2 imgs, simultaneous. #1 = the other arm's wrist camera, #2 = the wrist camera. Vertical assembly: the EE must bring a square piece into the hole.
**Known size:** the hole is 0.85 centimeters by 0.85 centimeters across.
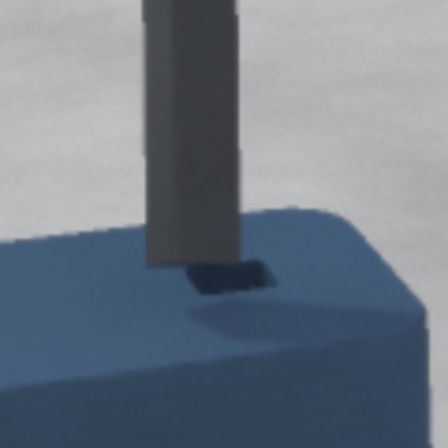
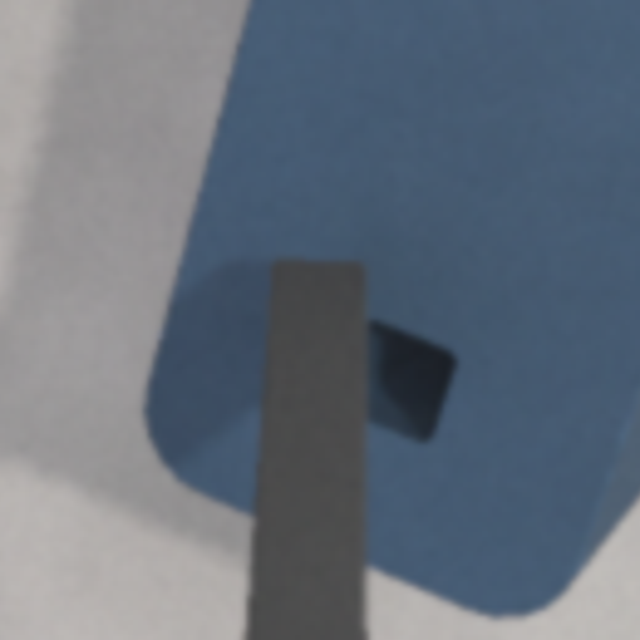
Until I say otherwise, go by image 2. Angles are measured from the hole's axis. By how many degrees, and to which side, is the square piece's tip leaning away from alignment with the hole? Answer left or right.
20 degrees, left
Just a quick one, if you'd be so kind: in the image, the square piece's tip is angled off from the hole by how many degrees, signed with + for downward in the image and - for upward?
-14°
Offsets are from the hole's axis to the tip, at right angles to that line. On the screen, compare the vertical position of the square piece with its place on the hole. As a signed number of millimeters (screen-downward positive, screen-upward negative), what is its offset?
-7 mm
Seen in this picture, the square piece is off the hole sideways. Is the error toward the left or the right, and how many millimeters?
Toward the left, 5 mm
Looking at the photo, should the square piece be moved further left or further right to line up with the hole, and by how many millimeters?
Further right, 5 mm
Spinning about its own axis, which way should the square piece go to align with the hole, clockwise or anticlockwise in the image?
It should go clockwise.
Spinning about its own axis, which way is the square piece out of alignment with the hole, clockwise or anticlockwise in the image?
It's out anticlockwise.
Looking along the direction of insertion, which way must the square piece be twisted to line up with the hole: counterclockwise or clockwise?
clockwise
